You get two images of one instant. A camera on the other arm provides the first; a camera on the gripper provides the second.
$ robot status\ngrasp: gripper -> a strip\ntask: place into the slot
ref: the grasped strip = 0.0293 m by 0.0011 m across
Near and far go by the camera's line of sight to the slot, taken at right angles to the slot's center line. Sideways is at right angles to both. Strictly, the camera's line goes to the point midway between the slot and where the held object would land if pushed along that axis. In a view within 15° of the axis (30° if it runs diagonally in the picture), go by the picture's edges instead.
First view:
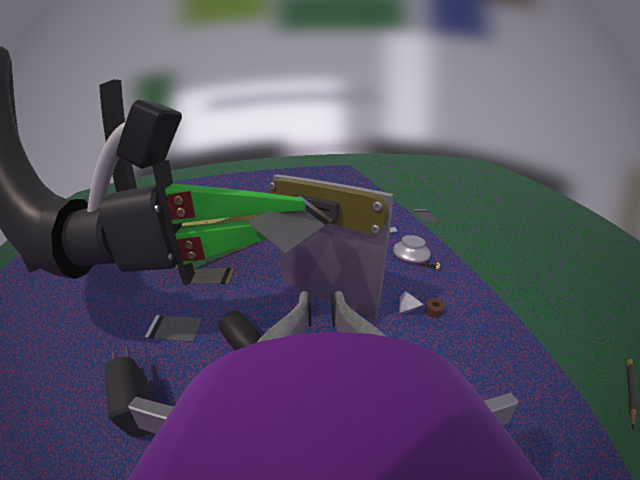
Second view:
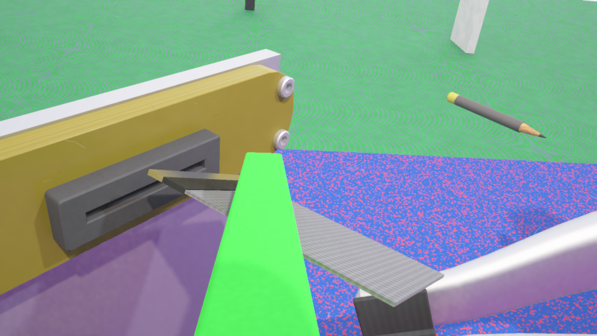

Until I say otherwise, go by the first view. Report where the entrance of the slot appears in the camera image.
[312, 207]
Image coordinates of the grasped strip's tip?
[315, 208]
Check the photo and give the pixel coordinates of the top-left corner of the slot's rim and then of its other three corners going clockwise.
[296, 202], [330, 210], [330, 213], [296, 205]
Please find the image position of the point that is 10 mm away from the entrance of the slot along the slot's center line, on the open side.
[304, 211]
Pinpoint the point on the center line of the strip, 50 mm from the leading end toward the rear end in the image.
[268, 235]
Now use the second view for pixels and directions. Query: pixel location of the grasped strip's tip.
[199, 174]
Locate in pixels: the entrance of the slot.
[152, 188]
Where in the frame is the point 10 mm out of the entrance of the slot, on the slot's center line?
[183, 208]
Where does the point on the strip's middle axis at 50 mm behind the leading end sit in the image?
[411, 282]
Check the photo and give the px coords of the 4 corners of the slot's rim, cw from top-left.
[86, 213], [205, 159], [205, 168], [88, 222]
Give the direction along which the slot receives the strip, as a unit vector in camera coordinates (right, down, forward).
[-0.78, -0.39, 0.50]
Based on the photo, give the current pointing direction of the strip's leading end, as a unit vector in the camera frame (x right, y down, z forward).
[-0.80, -0.36, 0.47]
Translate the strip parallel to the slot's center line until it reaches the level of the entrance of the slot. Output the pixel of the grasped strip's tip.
[179, 163]
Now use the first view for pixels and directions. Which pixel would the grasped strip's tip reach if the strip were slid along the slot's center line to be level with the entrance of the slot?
[320, 205]
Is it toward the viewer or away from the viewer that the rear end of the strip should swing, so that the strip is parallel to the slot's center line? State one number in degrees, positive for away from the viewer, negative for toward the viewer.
3
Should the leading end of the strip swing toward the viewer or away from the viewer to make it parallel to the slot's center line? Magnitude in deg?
Toward, 3 deg
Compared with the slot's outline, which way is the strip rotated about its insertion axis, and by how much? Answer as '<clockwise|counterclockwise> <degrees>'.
clockwise 26
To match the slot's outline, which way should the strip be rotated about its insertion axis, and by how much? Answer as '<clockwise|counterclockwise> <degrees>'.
counterclockwise 26
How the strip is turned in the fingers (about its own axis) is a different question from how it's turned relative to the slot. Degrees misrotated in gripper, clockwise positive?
+27°
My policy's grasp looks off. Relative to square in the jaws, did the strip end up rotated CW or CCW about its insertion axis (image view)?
CW
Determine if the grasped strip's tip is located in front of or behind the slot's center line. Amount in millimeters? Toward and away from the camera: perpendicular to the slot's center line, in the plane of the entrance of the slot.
In front, 8.1 mm
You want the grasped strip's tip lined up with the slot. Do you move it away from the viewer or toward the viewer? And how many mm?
Away, 8.1 mm
